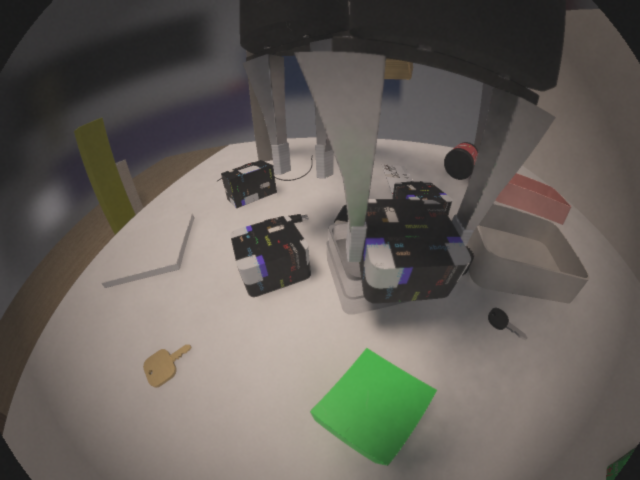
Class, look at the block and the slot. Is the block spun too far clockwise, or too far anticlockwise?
clockwise
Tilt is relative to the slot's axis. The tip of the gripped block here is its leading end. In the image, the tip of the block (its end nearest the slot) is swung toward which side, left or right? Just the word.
left
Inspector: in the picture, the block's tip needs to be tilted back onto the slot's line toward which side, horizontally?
Right
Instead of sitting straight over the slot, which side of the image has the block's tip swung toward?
Left
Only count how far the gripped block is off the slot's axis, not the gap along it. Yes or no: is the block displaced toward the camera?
Yes
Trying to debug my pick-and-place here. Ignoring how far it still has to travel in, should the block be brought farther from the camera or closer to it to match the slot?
Farther
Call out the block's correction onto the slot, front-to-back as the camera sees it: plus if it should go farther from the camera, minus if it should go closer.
+23 mm
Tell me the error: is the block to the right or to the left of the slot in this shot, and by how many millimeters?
To the right, 18 millimeters
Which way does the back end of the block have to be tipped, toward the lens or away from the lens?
Away from the lens
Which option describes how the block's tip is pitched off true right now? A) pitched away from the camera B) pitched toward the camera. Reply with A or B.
A
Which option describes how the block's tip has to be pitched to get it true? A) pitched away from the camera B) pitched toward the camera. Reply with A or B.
B
